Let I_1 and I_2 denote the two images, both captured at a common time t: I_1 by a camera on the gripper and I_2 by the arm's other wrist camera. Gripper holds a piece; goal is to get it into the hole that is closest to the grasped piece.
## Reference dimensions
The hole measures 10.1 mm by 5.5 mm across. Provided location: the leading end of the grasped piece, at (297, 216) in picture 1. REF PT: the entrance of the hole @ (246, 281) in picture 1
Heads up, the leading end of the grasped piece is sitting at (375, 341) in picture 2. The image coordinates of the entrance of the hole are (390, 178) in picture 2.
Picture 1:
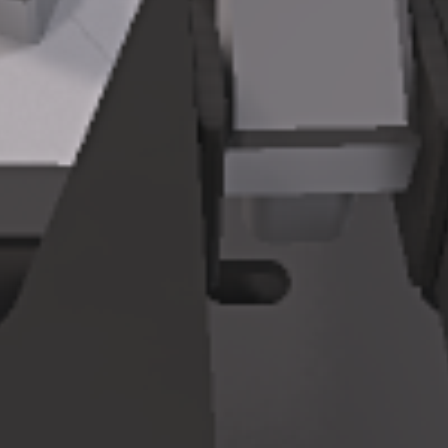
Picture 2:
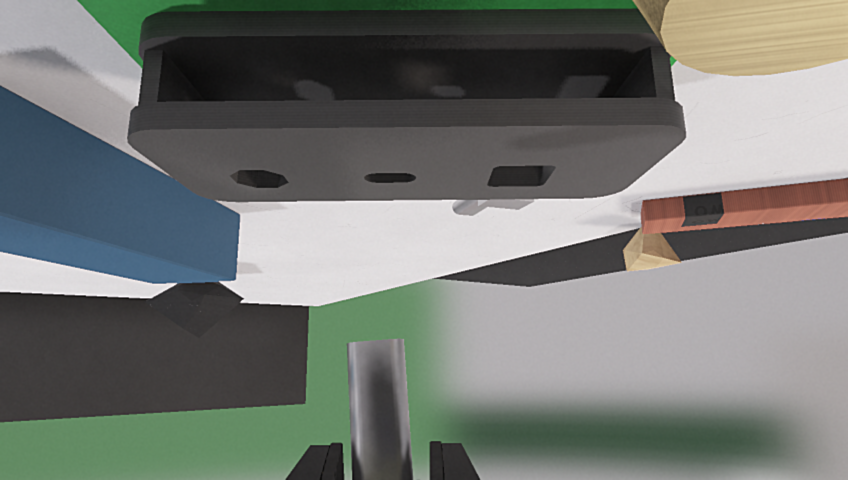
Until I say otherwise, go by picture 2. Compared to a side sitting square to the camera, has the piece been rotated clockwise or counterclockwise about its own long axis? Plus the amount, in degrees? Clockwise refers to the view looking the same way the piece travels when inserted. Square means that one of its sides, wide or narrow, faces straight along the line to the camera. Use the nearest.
counterclockwise, 5°
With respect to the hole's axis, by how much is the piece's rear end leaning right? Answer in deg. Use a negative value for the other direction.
4
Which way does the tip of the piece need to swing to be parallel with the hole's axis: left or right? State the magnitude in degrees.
right, 4°
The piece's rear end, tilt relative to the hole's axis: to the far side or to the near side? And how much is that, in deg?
near side, 3°
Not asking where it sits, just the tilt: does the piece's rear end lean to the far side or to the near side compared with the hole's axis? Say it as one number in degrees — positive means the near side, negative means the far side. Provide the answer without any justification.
3
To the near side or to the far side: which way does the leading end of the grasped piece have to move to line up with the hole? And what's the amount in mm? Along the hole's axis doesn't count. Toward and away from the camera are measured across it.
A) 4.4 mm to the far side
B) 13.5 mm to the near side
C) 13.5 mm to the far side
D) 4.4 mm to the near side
A
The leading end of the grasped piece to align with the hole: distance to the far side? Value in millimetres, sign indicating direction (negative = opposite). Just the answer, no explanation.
4.4
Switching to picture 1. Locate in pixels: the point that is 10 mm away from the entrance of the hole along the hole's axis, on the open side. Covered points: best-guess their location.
(253, 251)
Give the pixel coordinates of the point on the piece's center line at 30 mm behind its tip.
(314, 76)
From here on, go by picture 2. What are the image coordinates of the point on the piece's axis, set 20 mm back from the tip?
(382, 467)
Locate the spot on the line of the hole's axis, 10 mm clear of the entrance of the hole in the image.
(390, 228)
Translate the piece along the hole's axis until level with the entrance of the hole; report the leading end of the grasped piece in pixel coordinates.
(376, 169)
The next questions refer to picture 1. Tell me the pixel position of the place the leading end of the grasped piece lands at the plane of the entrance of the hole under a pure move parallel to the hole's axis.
(267, 319)
